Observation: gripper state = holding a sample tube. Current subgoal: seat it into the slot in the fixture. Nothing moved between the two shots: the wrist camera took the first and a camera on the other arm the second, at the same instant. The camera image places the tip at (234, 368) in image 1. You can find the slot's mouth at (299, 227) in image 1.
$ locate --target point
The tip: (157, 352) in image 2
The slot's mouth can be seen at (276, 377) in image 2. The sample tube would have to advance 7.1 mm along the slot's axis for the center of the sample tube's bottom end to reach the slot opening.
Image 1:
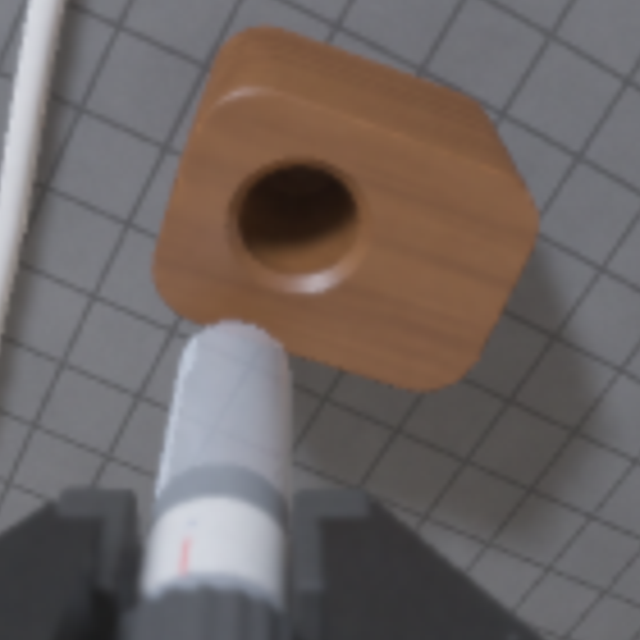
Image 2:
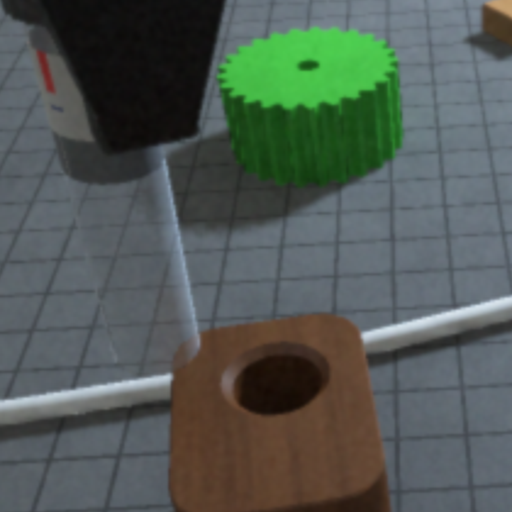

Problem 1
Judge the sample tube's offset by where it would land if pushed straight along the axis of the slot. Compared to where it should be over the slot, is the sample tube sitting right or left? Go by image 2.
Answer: left
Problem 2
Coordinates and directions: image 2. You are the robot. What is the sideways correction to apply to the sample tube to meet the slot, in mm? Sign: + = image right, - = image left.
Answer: +17.2 mm
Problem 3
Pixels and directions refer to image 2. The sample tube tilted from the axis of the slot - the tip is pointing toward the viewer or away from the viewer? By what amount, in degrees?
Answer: Toward, 0.4°
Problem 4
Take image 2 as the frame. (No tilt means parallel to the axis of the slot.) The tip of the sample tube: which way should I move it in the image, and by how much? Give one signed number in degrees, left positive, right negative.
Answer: -4.1°
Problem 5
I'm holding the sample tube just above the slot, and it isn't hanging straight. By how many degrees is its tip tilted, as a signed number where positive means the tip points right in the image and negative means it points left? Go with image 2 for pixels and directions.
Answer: -4.1°
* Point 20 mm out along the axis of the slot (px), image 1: (300, 300)
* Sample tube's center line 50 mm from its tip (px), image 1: (212, 629)
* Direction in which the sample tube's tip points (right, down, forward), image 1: [0.00, -0.45, 0.89]
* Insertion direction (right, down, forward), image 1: [0.01, -0.51, 0.86]
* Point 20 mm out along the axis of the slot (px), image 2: (254, 279)
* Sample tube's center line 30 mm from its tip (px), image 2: (119, 184)
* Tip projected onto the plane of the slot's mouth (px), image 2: (168, 384)
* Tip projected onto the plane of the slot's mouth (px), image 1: (237, 340)
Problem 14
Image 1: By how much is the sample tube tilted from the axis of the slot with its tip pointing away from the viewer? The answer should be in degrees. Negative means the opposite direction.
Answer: +4.1
